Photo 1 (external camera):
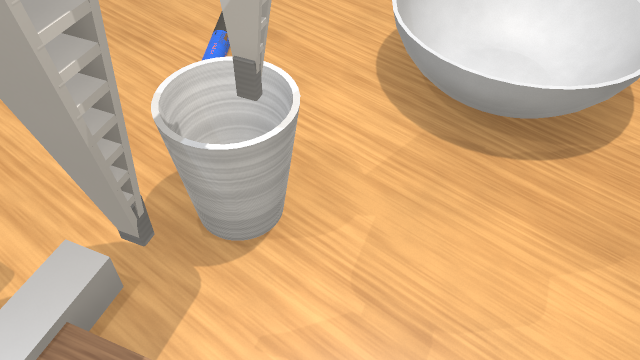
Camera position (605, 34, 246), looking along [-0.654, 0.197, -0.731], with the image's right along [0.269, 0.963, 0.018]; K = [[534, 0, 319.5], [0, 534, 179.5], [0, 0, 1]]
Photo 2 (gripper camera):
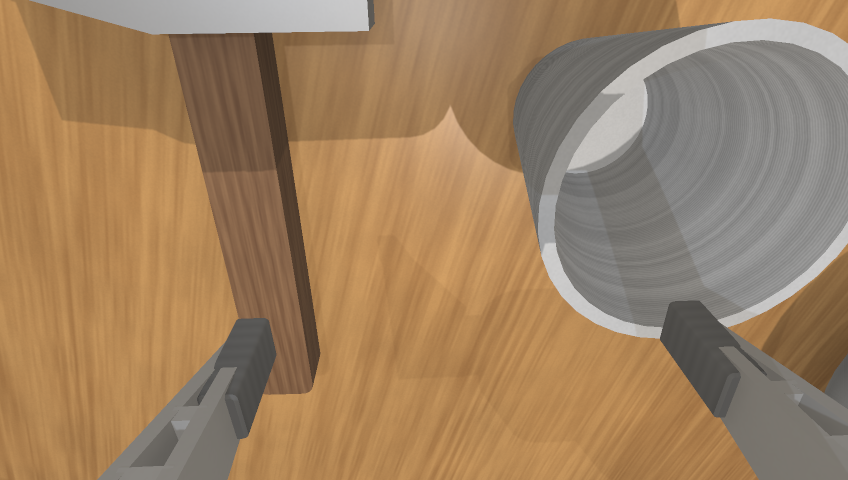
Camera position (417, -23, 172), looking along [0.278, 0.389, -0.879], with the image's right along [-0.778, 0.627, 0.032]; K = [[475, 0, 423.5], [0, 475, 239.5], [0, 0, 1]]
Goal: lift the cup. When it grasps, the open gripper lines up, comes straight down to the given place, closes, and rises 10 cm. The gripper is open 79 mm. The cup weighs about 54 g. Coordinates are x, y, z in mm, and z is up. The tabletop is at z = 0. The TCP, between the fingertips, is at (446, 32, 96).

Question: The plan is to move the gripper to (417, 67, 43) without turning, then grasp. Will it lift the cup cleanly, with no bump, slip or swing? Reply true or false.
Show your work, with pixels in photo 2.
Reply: Open fingertips: (465, 242) and (716, 232)
Their height above the table: 43 mm
Way in: clear.
The fingers overlap it by 39 mm from their tips.
They meet a corner or a slope.
That's too steep for friction to hold.
Answer: false

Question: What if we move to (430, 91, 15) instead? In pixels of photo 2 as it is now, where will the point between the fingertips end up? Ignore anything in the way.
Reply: (569, 265)
